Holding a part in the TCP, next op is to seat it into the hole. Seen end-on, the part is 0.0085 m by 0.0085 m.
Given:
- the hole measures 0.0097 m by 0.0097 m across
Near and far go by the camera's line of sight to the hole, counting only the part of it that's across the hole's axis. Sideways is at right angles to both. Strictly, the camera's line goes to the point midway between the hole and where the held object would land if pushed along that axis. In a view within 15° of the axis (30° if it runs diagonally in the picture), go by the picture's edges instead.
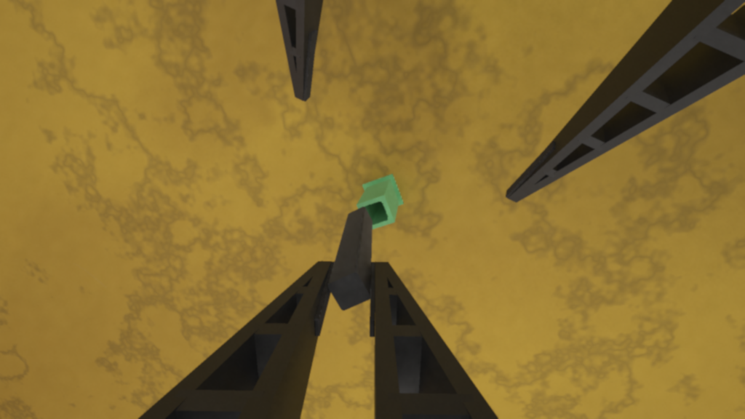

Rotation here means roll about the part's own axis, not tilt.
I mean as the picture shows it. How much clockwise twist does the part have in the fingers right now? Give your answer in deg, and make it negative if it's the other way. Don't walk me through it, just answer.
-27
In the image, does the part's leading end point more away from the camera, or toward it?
away
